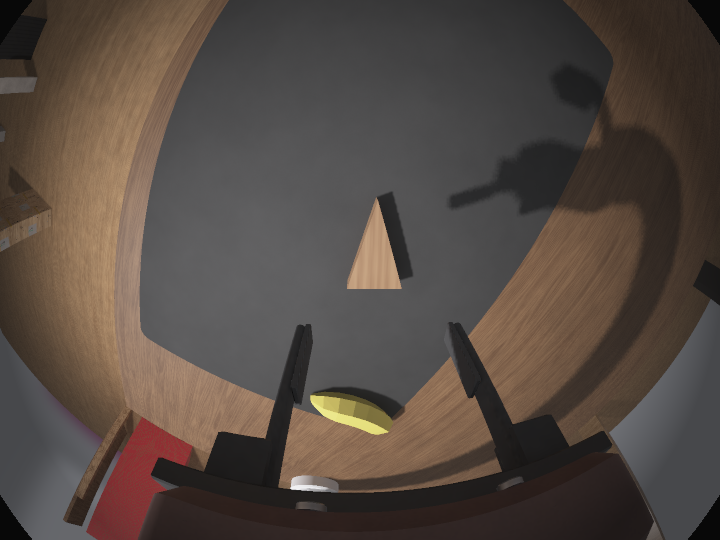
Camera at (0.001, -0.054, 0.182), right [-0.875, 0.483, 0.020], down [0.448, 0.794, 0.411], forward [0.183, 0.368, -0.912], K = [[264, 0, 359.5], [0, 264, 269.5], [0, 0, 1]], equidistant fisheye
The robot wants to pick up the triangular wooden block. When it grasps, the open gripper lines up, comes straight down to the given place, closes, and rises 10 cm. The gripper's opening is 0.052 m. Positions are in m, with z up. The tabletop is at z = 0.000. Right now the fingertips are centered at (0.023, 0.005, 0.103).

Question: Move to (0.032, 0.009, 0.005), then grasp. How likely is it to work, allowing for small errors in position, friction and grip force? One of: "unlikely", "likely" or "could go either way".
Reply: could go either way
